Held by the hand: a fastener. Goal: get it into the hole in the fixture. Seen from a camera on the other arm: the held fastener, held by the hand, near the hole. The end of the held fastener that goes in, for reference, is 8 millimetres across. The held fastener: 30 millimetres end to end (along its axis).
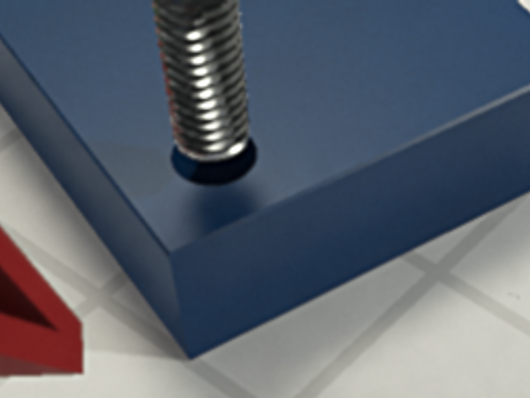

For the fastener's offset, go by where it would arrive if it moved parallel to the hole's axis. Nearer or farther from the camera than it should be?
nearer

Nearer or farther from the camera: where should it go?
farther

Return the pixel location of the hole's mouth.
(214, 155)

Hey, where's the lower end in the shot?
(211, 135)

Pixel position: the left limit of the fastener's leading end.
(173, 139)

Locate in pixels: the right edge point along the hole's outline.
(257, 150)

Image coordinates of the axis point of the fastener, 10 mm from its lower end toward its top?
(201, 49)

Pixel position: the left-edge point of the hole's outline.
(170, 160)

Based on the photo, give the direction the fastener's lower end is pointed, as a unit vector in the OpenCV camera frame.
[-0.02, 0.55, 0.83]

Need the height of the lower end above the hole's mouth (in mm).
6.2 mm

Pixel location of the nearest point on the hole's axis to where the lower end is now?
(207, 108)

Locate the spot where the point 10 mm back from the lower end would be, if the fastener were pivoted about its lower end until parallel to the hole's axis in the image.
(199, 52)

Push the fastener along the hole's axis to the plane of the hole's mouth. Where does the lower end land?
(218, 181)
